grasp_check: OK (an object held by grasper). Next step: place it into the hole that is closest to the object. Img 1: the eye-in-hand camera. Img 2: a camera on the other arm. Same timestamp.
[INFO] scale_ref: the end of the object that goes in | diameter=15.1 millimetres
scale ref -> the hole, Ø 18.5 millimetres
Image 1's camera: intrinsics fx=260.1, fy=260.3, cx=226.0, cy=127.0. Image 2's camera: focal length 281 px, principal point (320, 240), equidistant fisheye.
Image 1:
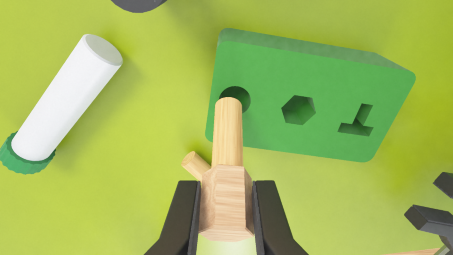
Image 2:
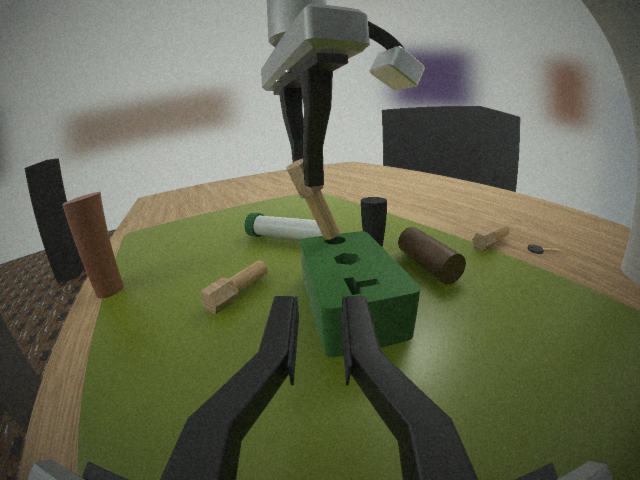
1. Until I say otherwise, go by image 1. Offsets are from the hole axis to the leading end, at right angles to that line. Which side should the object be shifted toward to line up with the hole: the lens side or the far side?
the lens side

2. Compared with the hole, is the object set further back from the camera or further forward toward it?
Further back

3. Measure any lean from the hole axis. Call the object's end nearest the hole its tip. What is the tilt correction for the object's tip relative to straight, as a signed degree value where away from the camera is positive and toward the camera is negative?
+21°

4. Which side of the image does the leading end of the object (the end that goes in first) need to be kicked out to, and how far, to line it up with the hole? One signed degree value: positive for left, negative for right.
2°

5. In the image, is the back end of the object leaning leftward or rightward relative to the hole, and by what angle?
Leftward, 2°

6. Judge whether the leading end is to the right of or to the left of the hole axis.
left

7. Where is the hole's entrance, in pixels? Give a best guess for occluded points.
(234, 101)

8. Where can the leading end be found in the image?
(228, 106)

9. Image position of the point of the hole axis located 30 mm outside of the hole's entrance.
(236, 127)

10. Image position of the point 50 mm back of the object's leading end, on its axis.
(227, 189)

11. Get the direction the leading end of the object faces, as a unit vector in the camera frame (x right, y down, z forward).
[0.02, -0.78, 0.62]

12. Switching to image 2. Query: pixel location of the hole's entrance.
(335, 240)

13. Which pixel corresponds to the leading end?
(331, 234)

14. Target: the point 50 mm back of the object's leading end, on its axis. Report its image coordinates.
(307, 184)

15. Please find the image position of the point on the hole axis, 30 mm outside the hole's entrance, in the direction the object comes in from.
(333, 207)

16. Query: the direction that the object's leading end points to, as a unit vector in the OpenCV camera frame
[0.40, 0.80, 0.44]

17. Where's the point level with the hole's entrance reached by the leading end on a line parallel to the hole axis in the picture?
(332, 239)

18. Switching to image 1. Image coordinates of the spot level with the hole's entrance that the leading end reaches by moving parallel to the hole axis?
(228, 103)
